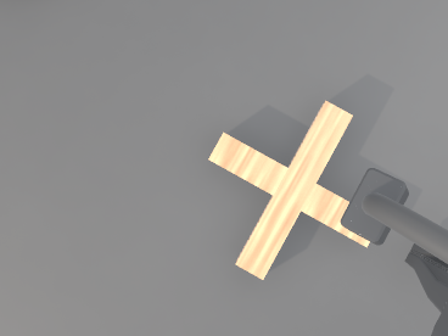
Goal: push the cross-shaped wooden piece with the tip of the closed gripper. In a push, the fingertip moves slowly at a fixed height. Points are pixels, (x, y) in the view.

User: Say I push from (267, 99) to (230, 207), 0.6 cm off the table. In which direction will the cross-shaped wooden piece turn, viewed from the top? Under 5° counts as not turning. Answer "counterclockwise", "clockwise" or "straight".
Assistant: counterclockwise

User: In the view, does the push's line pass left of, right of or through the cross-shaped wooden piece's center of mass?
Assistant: Left of it

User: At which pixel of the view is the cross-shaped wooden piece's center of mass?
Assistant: (293, 189)
